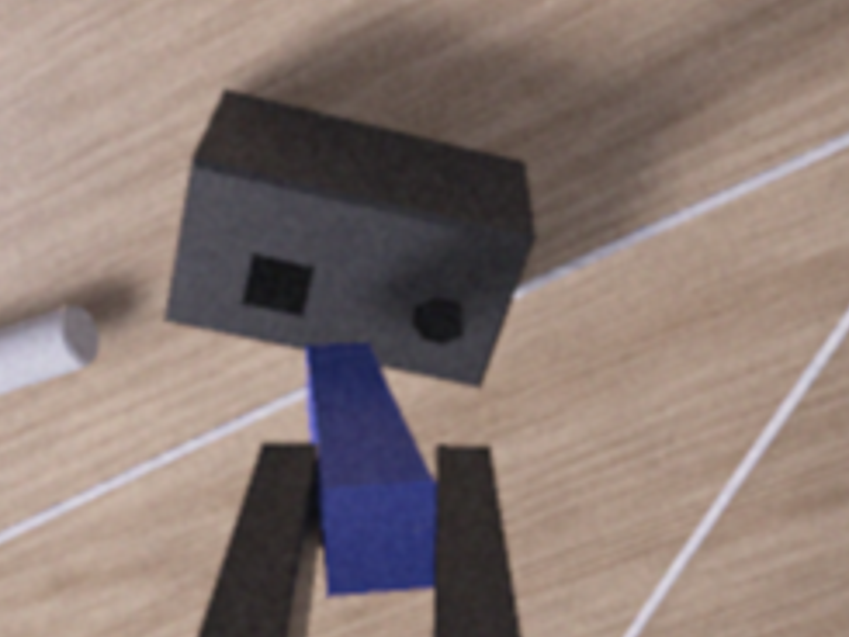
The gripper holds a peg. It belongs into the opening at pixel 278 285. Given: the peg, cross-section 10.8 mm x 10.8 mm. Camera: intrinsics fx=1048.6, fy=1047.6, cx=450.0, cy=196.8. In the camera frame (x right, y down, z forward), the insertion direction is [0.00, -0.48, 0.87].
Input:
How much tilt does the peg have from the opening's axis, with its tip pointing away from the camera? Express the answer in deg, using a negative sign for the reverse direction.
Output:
28
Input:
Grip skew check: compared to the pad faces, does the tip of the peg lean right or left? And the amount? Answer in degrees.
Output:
9° left
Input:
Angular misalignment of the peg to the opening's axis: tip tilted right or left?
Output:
left
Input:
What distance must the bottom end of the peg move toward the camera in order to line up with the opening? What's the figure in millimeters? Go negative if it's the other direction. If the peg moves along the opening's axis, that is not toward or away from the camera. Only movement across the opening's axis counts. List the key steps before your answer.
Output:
Tip at [338, 374], opening at [278, 285]
Gap along the axis ≈ 9.6 mm
Pushed straight in, it lands at [342, 340]
Its miss has a component of 43.1 px away from the camera
Scale that way ≈ 4.64 px/mm
Offset = 43.1 / 4.64 = 9.3 mm
=> 9.3
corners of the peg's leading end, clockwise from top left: [305, 344], [369, 341], [370, 404], [306, 407]
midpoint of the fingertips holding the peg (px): [377, 490]
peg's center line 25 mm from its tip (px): [347, 409]
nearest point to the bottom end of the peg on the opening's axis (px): [269, 317]
